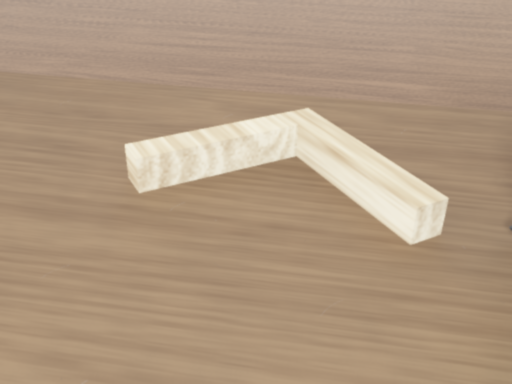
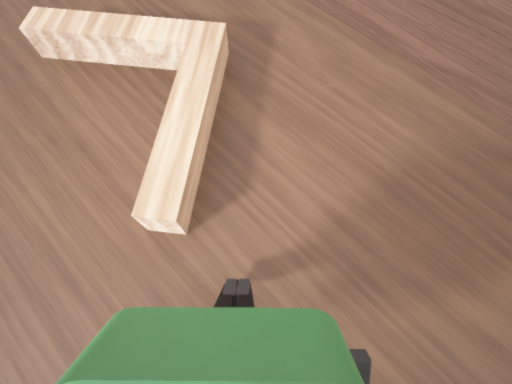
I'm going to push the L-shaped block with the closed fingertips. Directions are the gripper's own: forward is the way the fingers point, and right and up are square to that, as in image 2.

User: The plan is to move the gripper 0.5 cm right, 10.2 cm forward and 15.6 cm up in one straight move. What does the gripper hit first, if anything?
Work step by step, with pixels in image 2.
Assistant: Path of the gripper's tip: (238, 285) to (252, 39)
Height above the table: 0.8 cm to 0.9 cm
Nothing is in the way.
Answer: Nothing
